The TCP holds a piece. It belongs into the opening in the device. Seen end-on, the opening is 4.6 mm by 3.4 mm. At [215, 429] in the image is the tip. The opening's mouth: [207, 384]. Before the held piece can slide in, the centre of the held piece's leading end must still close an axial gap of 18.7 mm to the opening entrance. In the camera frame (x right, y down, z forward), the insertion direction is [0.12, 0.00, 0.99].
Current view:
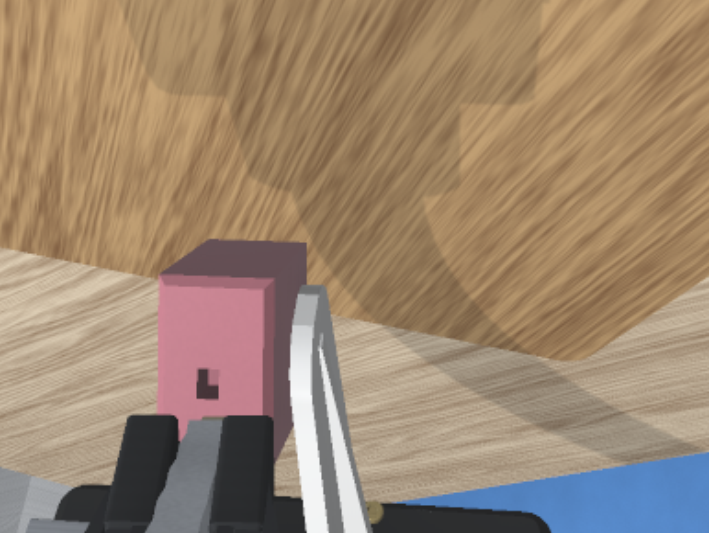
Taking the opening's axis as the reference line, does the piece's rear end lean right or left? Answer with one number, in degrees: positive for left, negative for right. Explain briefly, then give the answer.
Tip at [215, 429]
20 mm back along its center line: [196, 490]
If it were straight, that would be at [173, 490]
The difference has a component of 22.3 px right
At about 8.47 px/mm, that's 22.3 / 8.47 = 2.6 mm
Its rear end leans asin(2.6 / 20) = 7° that way, so its tip points left
=> -7
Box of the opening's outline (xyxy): [196, 368, 219, 400]
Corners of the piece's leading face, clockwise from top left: [206, 417], [223, 418], [223, 441], [206, 441]
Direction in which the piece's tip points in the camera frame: [-0.01, 0.00, 1.00]
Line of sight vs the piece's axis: 20°
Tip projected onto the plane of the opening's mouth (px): [245, 386]
